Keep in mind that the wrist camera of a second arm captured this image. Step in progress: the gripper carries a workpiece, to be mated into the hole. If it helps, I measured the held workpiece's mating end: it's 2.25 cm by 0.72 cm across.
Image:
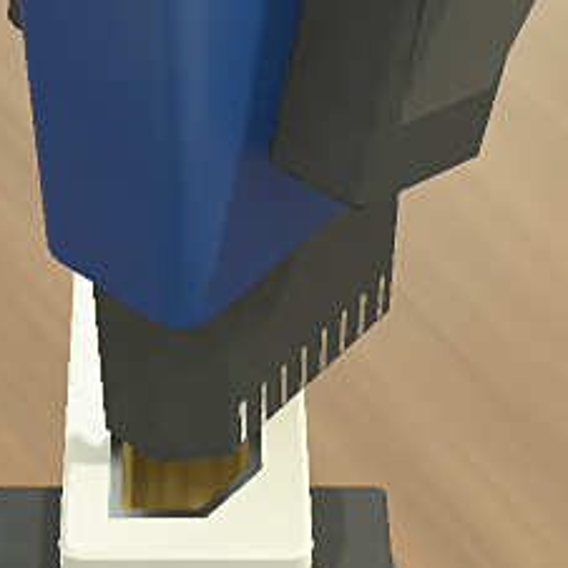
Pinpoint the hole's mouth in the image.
(185, 375)
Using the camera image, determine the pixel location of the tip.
(267, 356)
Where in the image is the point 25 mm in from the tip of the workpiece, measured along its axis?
(271, 24)
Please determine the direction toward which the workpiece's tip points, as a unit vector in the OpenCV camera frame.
[0.03, 0.58, 0.81]
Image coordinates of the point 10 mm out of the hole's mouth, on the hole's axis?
(185, 251)
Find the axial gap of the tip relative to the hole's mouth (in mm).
1 mm
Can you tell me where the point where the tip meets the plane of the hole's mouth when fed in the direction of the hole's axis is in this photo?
(266, 366)
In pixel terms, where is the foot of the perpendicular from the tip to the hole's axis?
(185, 365)
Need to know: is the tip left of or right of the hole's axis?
right
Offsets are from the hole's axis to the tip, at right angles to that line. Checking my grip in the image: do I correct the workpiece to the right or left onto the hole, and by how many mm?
Left, 5 mm
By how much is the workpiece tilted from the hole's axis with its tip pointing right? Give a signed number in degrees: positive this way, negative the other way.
1
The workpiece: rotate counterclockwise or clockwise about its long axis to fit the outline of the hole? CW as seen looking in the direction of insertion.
counterclockwise
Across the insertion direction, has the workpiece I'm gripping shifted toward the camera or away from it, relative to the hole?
It has shifted away from the camera.
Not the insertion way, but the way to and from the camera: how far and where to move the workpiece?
1 mm closer to the camera
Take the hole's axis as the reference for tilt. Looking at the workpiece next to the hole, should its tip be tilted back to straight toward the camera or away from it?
Its tip should be tilted back toward the camera.
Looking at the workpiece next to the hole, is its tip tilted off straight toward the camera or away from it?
Its tip is tilted off away from the camera.
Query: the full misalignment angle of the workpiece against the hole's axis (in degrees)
4°
